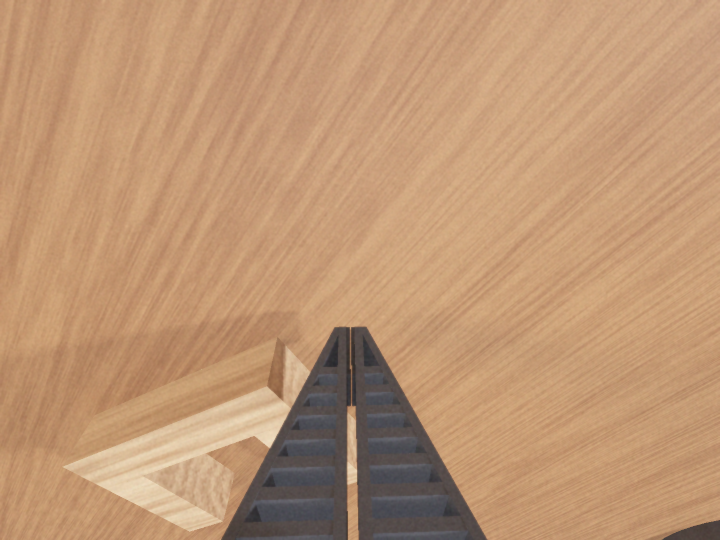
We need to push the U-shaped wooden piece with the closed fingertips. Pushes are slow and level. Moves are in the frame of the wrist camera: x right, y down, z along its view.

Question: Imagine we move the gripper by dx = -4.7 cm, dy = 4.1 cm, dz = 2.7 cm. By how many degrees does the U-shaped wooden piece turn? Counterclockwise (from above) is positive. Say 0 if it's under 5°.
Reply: 0

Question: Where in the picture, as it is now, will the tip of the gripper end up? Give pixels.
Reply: [245, 425]

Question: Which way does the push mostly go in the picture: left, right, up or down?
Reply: left

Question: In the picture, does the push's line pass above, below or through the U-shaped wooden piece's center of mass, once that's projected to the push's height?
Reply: Through it
